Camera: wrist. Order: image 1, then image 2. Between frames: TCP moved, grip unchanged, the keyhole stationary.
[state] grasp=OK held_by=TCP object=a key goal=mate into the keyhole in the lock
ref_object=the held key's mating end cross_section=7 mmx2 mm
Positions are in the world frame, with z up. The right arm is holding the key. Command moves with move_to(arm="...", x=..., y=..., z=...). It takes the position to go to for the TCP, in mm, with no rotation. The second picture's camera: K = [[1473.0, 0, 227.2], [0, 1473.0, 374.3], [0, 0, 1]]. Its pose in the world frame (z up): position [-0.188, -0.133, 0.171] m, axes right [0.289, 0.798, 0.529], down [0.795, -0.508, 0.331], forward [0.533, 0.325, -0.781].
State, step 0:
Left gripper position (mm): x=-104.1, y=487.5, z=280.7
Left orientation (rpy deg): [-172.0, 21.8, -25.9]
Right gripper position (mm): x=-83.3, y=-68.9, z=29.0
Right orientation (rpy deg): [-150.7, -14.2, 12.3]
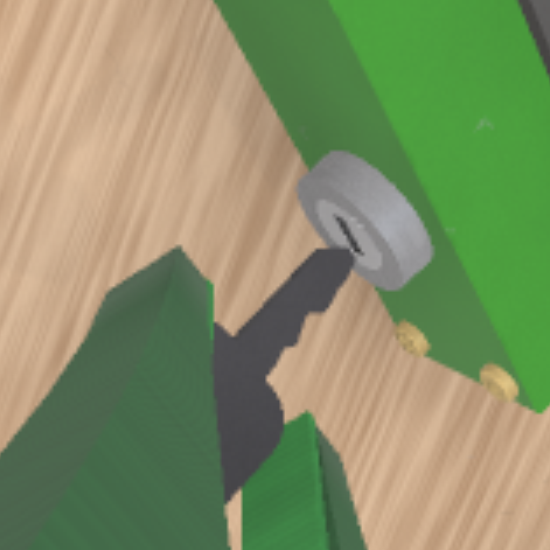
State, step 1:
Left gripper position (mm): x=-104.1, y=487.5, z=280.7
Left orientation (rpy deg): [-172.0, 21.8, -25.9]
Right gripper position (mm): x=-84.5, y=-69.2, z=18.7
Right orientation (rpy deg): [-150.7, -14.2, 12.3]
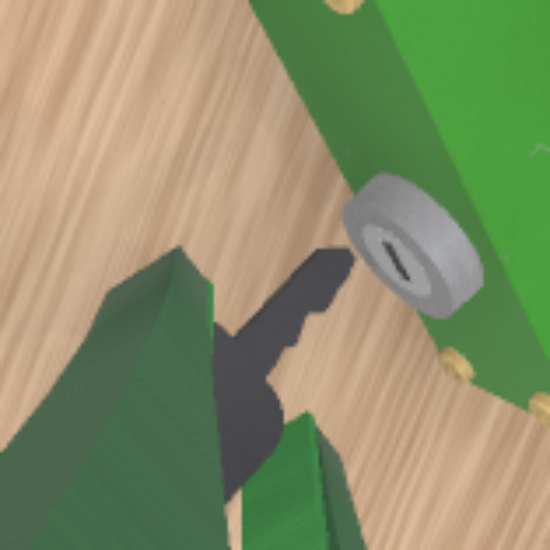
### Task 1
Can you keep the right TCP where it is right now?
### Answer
move_to(arm="right", x=-84.5, y=-69.2, z=18.7)
